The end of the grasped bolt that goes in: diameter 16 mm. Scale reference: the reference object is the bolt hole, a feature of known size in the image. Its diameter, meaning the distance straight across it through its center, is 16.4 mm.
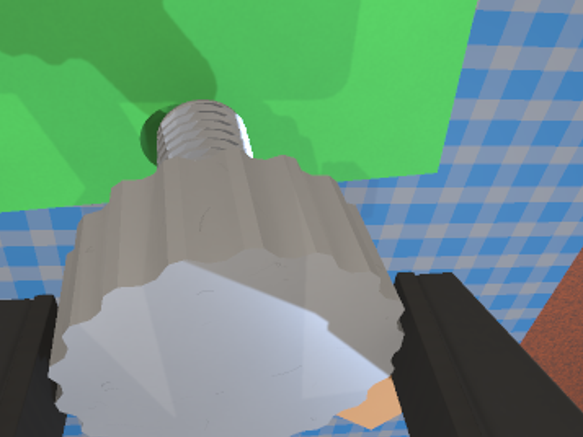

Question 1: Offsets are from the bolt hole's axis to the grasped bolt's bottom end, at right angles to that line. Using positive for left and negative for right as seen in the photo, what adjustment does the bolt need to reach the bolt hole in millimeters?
+3.4 mm
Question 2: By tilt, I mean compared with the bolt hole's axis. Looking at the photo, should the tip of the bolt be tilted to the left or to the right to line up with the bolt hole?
To the right.
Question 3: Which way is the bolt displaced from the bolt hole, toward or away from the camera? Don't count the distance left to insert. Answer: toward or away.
toward
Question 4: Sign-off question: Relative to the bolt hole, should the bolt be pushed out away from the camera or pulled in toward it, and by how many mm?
Out away from the camera, 6.0 mm
